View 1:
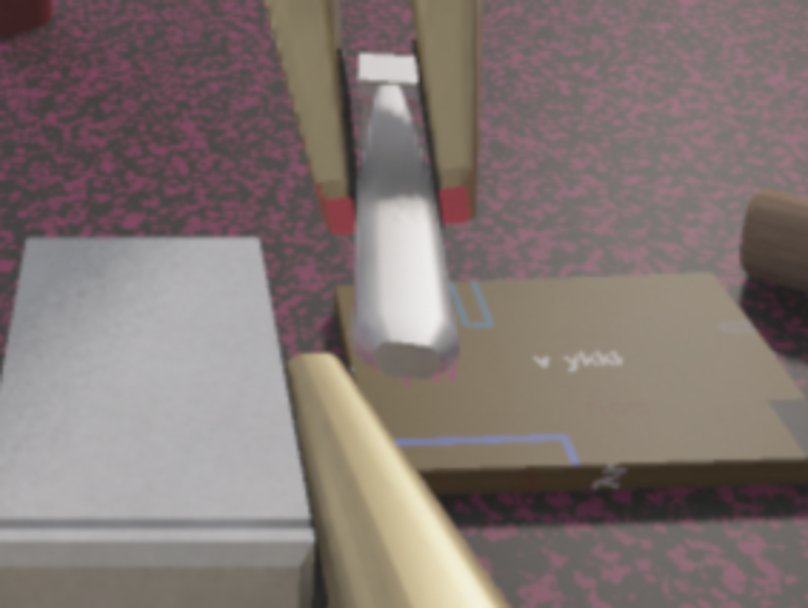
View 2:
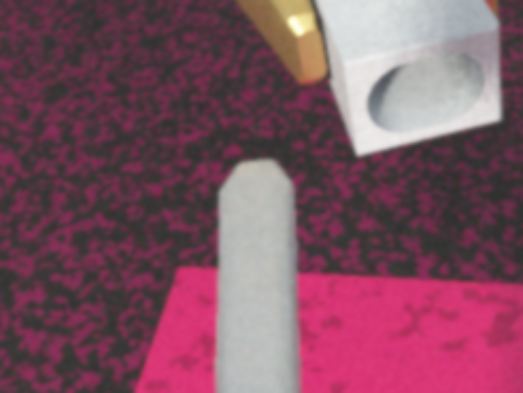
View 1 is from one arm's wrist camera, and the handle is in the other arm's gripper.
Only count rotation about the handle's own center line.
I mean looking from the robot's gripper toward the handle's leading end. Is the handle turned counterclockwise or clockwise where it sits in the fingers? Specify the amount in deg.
11° counterclockwise
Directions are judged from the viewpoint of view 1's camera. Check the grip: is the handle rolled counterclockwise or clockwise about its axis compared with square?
Clockwise
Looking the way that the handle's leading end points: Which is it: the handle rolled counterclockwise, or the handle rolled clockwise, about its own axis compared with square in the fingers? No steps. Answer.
Counterclockwise
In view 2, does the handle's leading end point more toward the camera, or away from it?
Away
